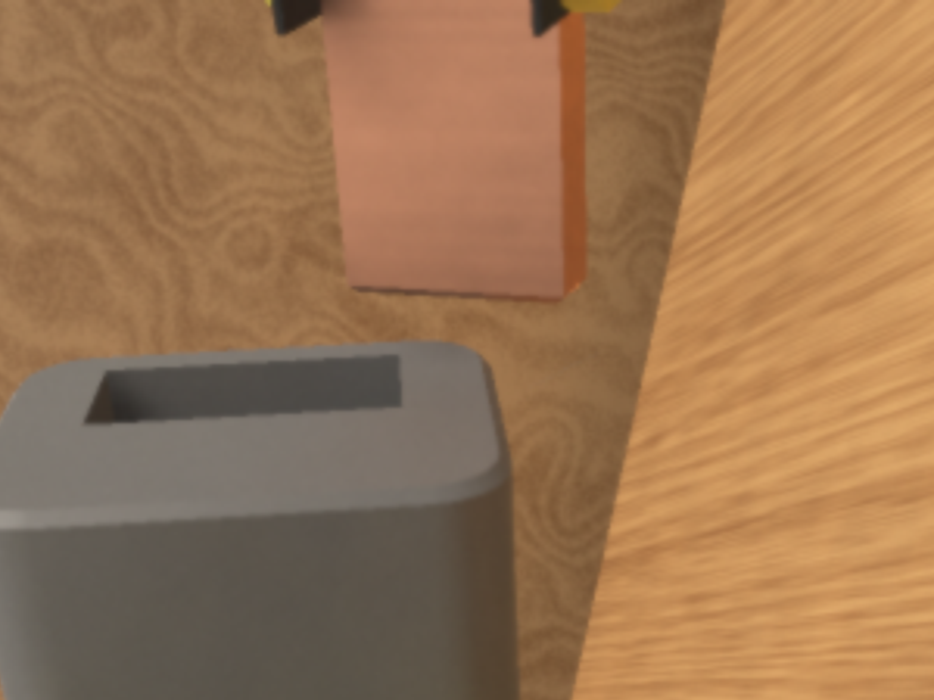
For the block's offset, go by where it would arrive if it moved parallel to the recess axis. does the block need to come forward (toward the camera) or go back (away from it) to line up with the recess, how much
forward, 3.0 mm
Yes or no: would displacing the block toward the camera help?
Yes
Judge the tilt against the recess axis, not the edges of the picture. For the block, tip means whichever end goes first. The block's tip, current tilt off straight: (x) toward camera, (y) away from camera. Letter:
x
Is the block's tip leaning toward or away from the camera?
It's leaning toward the camera.
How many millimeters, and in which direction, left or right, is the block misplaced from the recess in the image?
15.4 mm, right
